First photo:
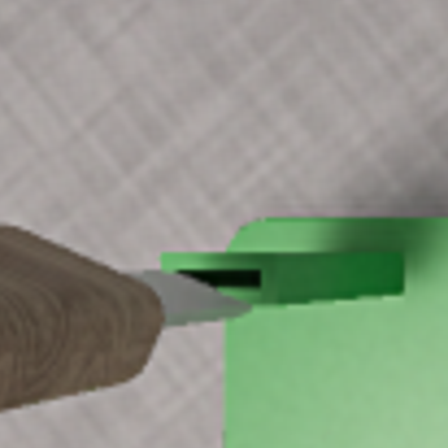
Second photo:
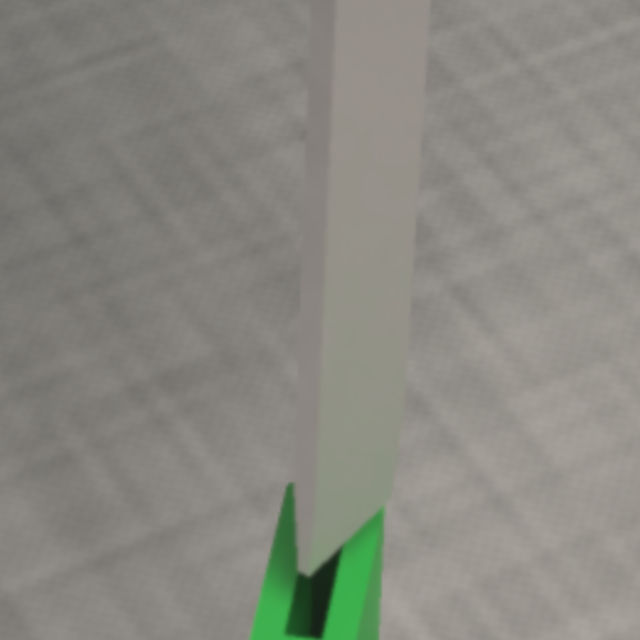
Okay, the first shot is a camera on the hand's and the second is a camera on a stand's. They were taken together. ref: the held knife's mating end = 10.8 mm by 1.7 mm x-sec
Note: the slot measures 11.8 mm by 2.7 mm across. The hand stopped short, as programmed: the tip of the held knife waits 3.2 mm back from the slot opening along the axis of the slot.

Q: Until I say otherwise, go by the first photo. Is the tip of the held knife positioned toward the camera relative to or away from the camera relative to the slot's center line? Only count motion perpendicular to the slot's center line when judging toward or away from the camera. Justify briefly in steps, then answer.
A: The first photo: tip at [215, 293], slot at [218, 279]
The second photo: tip at [345, 534], slot at [317, 573]
Let g be the gap along the axis, d the offset away from the first photo's camera, and s the offset downward in the first photo
s ≈ 1.7 mm
In the first photo it looks 0.4 mm out along the axis: 0.4 g + 0.92 d - 0.01 s = 0.4
In the second photo it looks 2.7 mm out along the axis: 0.65 g - 0.76 d - 0.08 s = 2.7
Solving: g = 3.2 mm, d = -1.0 mm
=> Toward
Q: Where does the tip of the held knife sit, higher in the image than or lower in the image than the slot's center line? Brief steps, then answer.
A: Tip at [215, 293], slot at [218, 279]
Gap along the axis ≈ 3.2 mm
Pushed straight in, it lands at [225, 292]
Its miss has a component of 13.3 px down in the image
Scale that way ≈ 7.61 px/mm
Offset = 13.3 / 7.61 = 1.7 mm
=> Lower
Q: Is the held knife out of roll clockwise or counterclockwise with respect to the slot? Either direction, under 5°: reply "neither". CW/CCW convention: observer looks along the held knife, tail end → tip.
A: Clockwise
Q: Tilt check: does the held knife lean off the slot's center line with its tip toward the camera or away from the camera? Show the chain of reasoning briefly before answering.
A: If it were straight, the held knife would be seen about 24° from end-on
It's seen about 14° from end-on
Its tail end leans 24 - 14 = 10° toward the camera, so its tip points away from the camera
=> Away
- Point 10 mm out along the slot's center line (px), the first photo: [185, 281]
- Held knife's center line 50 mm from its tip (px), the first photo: [88, 302]
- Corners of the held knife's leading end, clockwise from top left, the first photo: [180, 274], [253, 306], [250, 312], [178, 280]
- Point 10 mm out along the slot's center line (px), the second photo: [319, 475]
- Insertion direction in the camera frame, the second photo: [-0.02, 0.65, 0.76]
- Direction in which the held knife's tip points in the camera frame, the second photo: [-0.03, 0.76, 0.65]
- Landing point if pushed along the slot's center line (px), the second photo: [344, 565]
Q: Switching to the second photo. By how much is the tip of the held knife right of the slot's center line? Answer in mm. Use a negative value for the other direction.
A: 1.8
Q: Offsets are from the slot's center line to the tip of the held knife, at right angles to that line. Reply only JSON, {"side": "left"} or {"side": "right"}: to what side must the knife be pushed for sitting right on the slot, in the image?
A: {"side": "left"}
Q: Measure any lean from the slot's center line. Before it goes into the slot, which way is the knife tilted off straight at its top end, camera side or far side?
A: Far side
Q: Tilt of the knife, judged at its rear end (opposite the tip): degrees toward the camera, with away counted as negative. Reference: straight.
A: -9°
